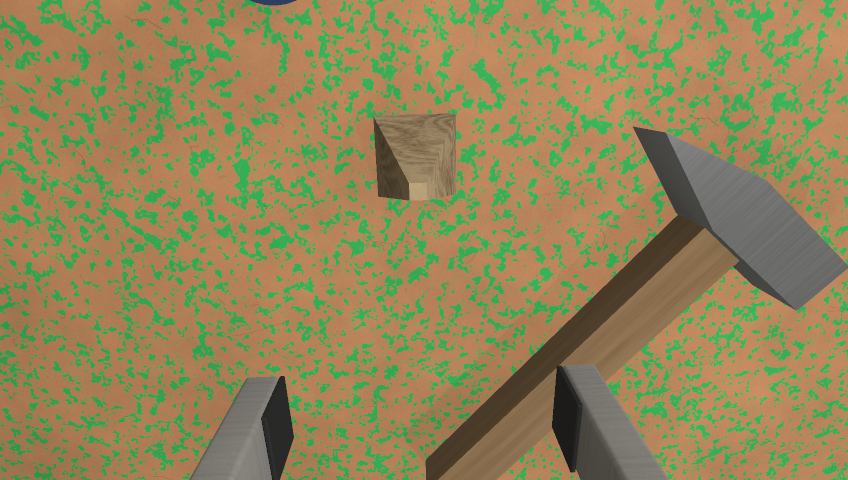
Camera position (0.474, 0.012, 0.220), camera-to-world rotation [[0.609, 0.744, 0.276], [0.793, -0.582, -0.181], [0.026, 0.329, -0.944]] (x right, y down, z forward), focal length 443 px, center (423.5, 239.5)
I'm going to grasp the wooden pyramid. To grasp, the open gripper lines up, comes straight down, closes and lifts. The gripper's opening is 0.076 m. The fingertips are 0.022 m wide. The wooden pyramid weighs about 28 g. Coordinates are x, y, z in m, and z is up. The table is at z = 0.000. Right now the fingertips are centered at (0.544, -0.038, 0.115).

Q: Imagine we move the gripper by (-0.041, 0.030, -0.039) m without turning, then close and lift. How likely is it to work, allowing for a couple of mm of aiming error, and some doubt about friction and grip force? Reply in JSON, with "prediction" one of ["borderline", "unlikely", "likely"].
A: {"prediction": "borderline"}
